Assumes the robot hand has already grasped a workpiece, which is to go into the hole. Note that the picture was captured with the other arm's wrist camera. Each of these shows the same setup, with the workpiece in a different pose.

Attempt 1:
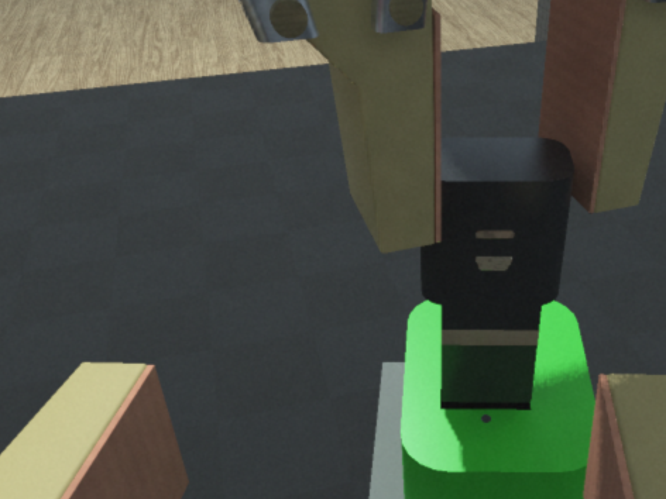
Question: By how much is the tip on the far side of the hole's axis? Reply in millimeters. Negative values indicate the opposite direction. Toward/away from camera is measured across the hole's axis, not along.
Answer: 0.0

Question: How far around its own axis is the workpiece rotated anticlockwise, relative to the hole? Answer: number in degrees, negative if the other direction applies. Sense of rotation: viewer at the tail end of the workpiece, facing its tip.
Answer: 0
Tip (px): (484, 372)
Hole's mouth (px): (483, 378)
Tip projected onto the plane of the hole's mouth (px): (483, 378)
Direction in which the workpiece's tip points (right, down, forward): [0.00, 0.78, 0.62]

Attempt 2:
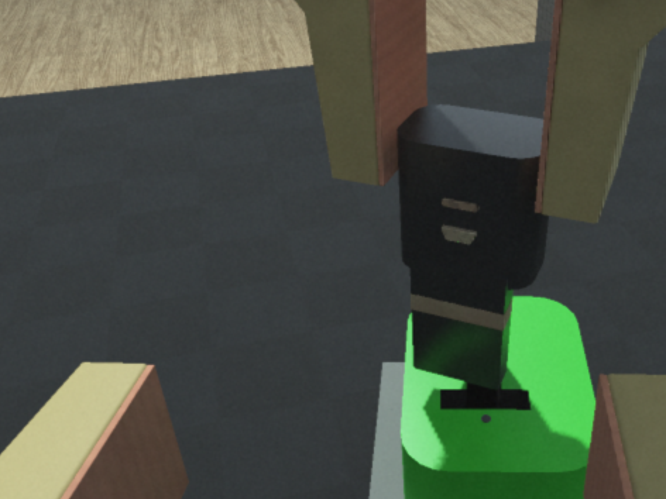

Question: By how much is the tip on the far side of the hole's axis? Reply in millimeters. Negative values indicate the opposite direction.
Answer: 1.4

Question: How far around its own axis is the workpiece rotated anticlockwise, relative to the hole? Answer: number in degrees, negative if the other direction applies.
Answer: -20
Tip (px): (469, 352)
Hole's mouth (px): (483, 378)
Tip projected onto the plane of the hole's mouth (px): (468, 373)
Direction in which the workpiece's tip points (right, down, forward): [0.00, 0.78, 0.62]

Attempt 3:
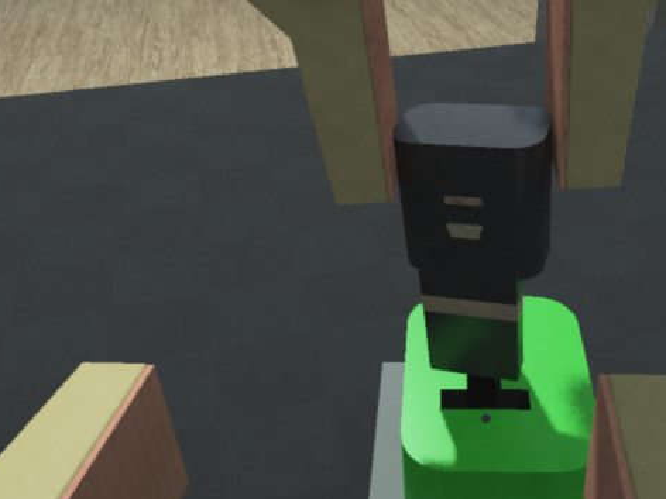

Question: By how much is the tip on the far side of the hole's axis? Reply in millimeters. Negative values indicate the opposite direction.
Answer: 2.1

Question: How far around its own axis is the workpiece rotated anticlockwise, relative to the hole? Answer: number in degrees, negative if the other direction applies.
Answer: -16
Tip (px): (484, 347)
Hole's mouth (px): (483, 378)
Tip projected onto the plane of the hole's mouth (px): (482, 371)
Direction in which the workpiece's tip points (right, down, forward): [0.08, 0.78, 0.62]

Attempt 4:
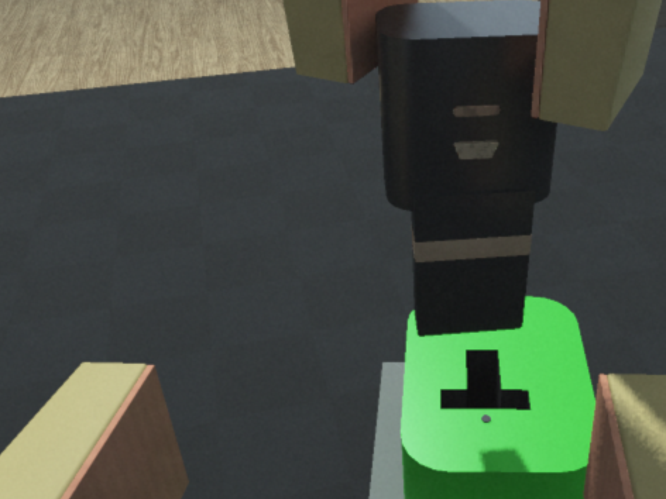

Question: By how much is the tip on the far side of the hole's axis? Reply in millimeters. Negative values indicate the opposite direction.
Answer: -8.9

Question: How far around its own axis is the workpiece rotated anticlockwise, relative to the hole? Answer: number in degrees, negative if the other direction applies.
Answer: 7
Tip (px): (462, 302)
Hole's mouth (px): (483, 378)
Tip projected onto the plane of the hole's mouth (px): (459, 406)
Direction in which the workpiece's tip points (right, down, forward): [0.00, 0.78, 0.62]

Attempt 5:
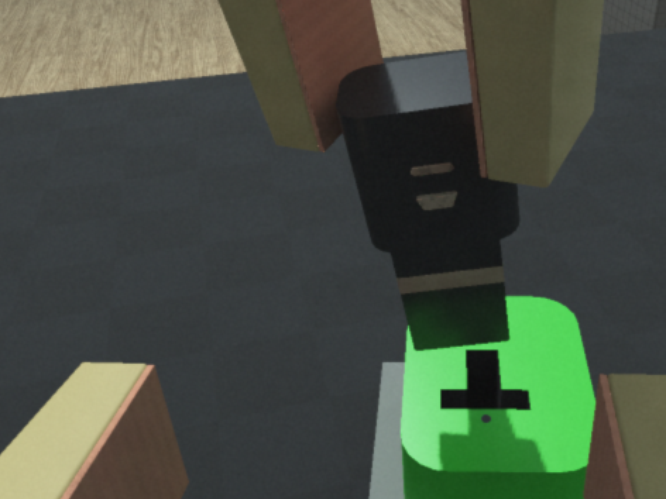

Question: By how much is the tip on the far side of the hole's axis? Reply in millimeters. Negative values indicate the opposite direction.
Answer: -0.4

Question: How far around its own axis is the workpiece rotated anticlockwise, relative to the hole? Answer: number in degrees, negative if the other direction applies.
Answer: 1
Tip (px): (460, 314)
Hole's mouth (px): (483, 378)
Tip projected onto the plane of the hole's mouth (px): (458, 378)
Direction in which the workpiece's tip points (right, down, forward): [0.14, 0.70, 0.70]

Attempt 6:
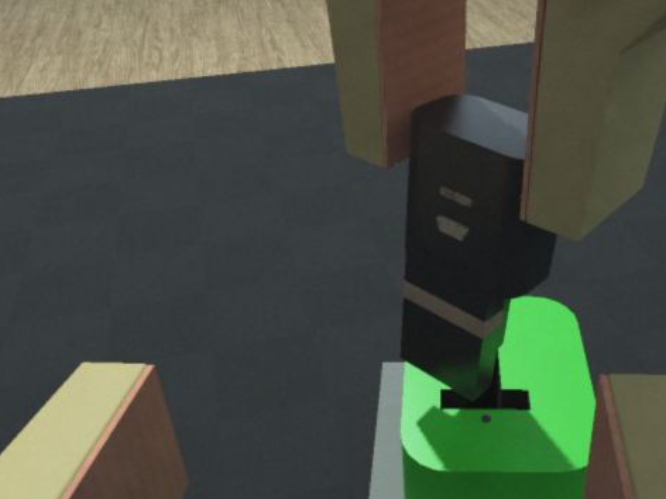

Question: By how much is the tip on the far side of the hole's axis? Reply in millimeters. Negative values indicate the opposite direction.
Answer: -4.1

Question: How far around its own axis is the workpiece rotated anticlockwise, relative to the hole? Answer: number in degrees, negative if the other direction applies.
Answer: -38
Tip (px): (463, 358)
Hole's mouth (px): (483, 378)
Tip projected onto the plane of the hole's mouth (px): (462, 390)
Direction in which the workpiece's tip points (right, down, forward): [-0.07, 0.79, 0.61]

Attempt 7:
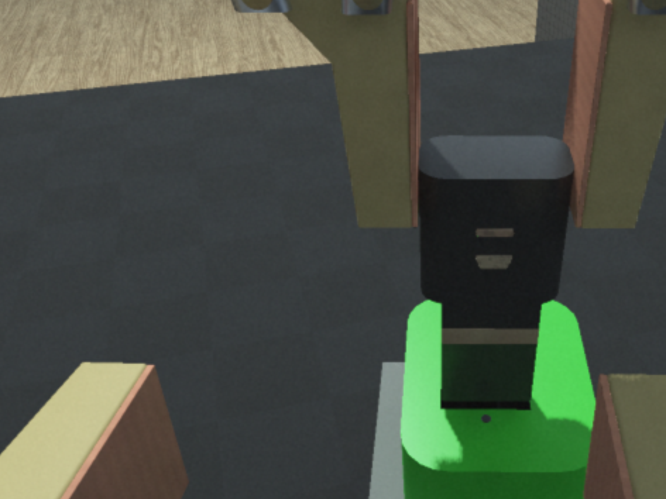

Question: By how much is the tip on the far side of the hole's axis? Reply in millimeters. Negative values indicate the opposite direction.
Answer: 0.0

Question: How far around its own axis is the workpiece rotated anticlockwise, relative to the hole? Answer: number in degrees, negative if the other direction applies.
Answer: 0
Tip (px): (483, 371)
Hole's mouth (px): (483, 378)
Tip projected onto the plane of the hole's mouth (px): (483, 378)
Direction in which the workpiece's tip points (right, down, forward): [0.00, 0.78, 0.62]

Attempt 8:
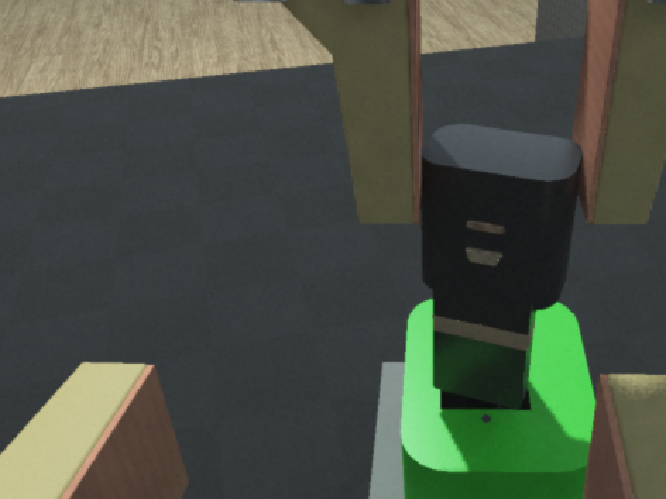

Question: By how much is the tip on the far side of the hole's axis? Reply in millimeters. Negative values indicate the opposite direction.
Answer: -1.6

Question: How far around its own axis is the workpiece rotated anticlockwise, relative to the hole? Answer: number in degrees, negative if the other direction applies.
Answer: -19
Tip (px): (488, 370)
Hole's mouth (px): (483, 378)
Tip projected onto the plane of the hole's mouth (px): (487, 383)
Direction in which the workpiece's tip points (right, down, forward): [0.00, 0.78, 0.62]
